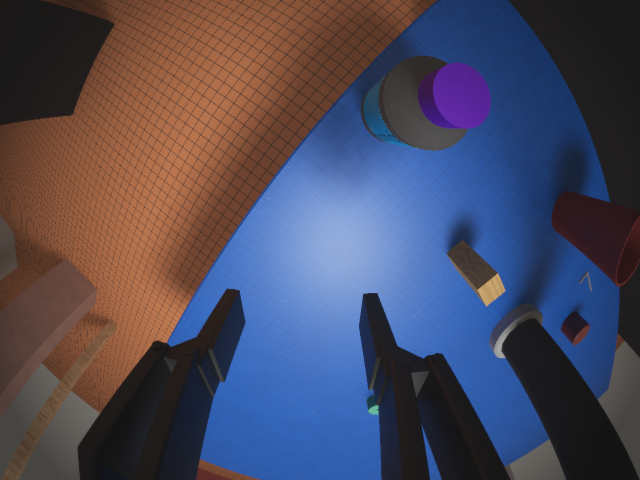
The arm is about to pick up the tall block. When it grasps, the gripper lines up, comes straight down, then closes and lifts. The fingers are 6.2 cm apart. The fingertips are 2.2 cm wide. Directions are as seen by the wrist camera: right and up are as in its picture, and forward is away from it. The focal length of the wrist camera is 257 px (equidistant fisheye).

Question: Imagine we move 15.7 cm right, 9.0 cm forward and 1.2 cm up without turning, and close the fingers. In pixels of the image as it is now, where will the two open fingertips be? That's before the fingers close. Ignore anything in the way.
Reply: [444, 265] and [495, 264]

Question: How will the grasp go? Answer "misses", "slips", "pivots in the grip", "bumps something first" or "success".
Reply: success

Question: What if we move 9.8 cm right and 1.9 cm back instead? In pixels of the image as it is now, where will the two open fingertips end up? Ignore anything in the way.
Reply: [439, 313] and [528, 303]

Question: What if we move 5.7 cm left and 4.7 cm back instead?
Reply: [101, 319] and [219, 343]

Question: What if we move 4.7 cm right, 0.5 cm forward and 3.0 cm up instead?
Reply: [332, 251] and [441, 252]

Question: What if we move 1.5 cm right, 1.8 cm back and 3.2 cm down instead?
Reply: [267, 379] and [394, 379]

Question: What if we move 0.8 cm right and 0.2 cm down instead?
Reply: [256, 310] and [374, 312]

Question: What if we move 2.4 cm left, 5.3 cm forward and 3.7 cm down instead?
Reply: [235, 333] and [315, 338]

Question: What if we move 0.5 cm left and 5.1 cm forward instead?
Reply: [256, 288] and [342, 291]

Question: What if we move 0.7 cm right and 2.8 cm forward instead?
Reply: [266, 296] and [365, 298]
